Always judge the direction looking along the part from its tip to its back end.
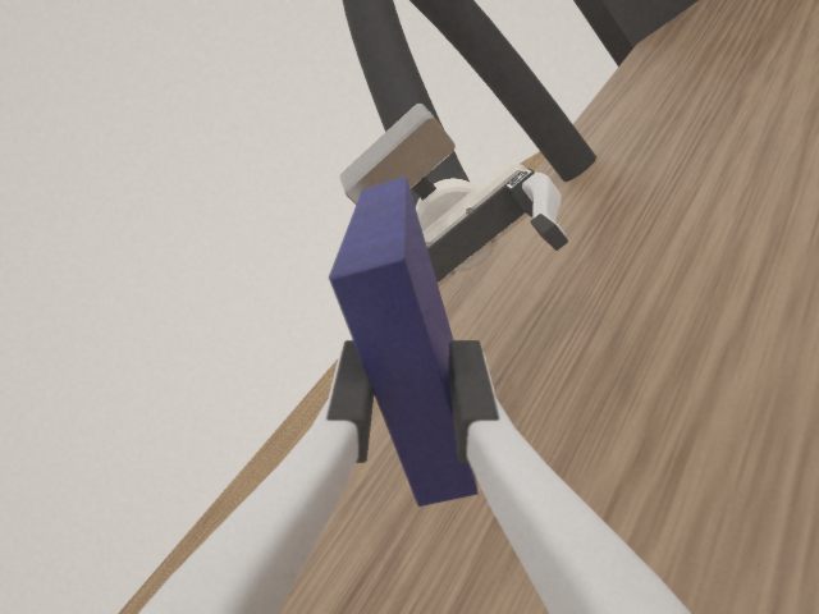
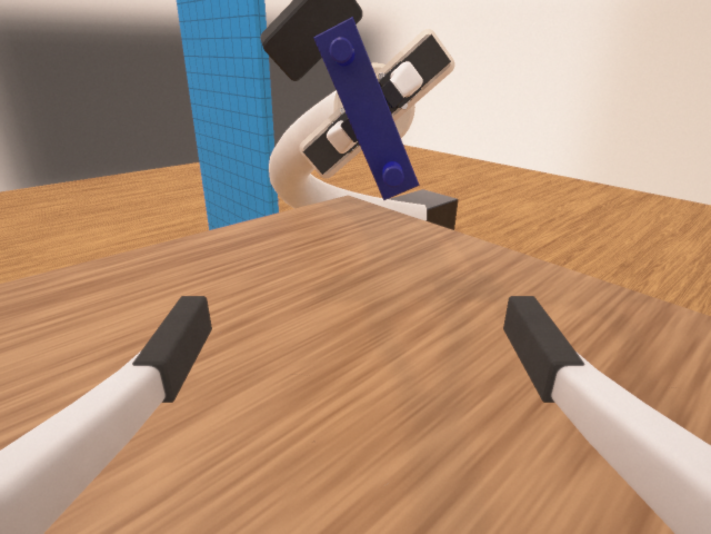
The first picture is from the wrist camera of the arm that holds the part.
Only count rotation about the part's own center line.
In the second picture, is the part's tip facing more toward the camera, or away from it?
Toward
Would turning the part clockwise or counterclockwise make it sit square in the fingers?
Counterclockwise
